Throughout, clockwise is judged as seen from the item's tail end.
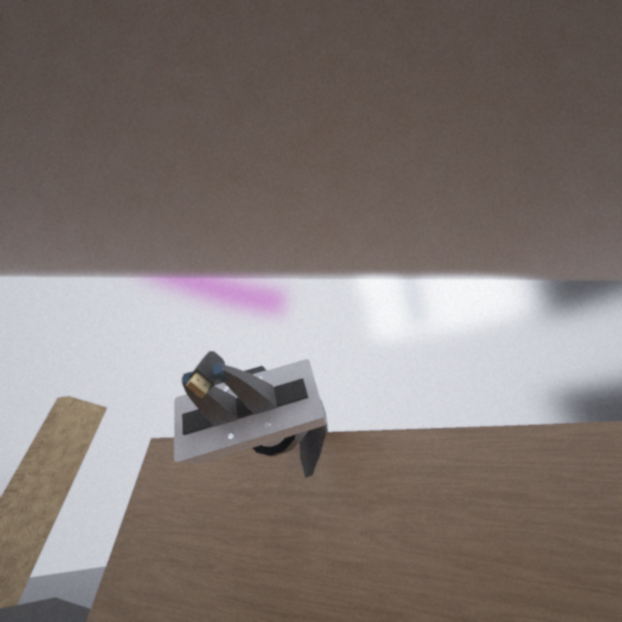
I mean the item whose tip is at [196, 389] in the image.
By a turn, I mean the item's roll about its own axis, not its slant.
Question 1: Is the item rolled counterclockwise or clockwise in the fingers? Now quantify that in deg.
Clockwise, 29 deg
